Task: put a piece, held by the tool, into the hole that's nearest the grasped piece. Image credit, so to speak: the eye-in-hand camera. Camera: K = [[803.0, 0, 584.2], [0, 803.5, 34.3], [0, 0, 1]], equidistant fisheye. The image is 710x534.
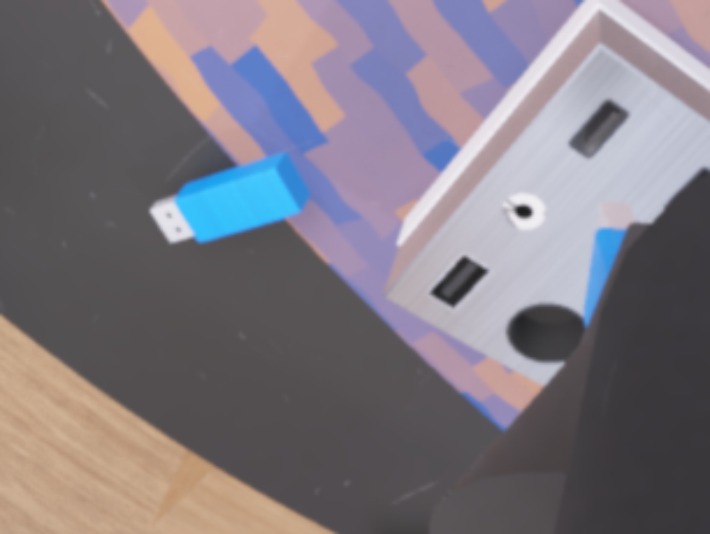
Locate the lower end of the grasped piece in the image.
[609, 236]

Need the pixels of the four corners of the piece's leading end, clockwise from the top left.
[600, 200], [628, 202], [618, 269], [590, 268]

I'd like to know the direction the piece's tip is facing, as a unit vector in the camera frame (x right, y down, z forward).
[-0.13, -0.22, 0.97]

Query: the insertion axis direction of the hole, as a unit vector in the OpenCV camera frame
[0.00, -0.37, 0.93]

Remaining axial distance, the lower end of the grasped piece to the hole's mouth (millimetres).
40.9 mm

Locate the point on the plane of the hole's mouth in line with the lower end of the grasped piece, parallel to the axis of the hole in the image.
[604, 116]

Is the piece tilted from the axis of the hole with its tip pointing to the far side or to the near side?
Far side

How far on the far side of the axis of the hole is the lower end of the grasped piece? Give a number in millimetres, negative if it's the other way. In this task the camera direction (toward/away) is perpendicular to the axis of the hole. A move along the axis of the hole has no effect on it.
-3.0

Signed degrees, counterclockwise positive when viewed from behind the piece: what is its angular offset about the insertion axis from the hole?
+30

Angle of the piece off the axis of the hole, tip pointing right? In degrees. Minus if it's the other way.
-8

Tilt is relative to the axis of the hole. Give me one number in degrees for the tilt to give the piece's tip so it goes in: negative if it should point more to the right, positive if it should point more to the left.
-8°

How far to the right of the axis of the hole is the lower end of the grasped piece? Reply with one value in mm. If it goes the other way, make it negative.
1.3

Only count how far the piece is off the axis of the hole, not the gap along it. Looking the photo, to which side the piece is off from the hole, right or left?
Right
